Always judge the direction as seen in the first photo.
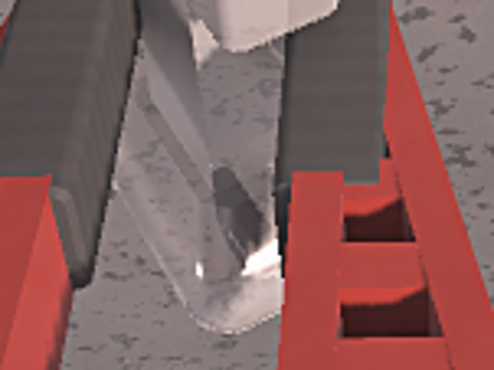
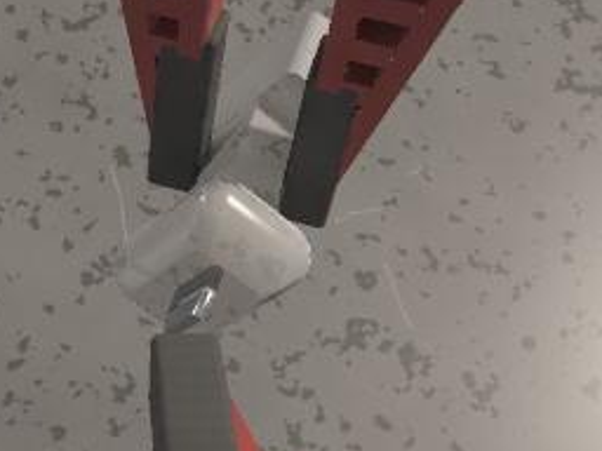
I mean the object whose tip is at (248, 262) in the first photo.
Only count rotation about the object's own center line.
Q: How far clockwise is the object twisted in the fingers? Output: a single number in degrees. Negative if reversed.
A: -32
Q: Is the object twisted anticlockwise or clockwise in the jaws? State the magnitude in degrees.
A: 32° anticlockwise
